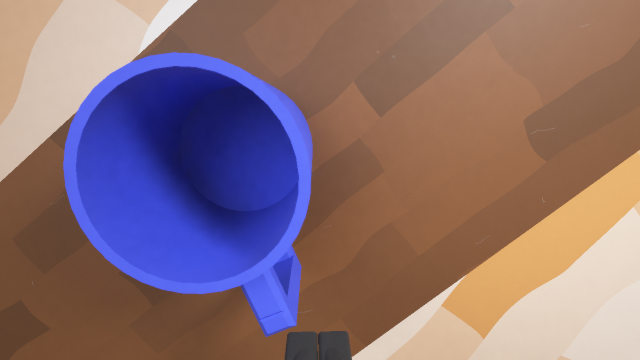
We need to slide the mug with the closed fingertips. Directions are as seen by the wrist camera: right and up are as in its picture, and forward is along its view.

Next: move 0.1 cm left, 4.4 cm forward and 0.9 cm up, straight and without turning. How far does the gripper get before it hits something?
About 0.4 cm

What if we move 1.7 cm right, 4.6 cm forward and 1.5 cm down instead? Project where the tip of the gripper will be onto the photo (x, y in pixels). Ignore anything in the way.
(353, 330)
